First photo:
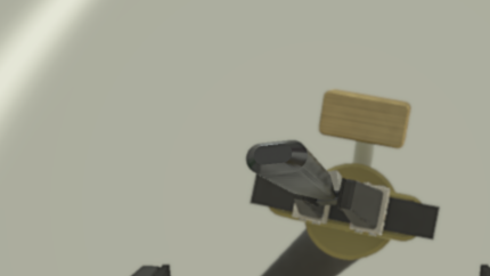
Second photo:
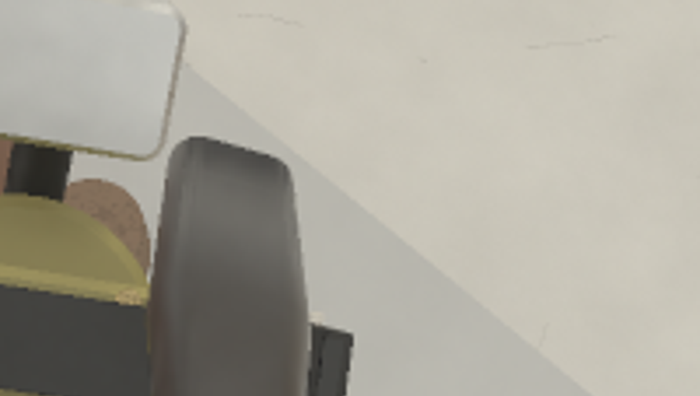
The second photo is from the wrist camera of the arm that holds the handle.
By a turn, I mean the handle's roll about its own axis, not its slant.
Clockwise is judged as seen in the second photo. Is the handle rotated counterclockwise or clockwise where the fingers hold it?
Clockwise
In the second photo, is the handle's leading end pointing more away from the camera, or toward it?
Away
